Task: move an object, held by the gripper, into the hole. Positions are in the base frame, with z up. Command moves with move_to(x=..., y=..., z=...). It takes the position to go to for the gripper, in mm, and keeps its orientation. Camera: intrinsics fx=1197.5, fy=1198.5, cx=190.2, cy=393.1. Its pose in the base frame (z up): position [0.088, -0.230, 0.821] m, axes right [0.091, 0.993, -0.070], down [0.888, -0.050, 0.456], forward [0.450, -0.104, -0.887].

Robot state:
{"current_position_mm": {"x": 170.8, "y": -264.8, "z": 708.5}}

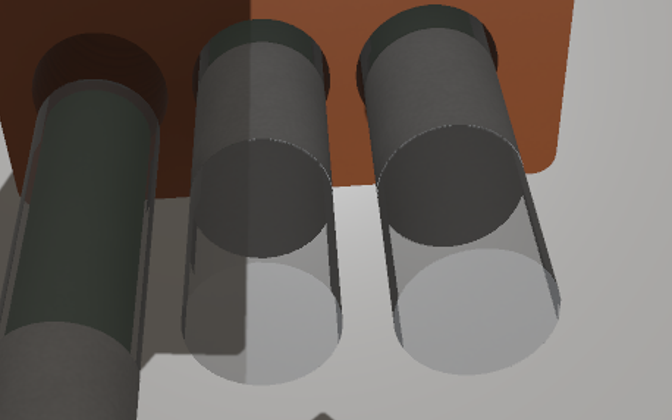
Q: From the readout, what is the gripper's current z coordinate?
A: 708.5 mm
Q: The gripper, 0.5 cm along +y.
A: move_to(x=170.8, y=-259.8, z=708.5)
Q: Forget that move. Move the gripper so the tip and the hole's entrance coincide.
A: move_to(x=166.1, y=-264.5, z=705.0)
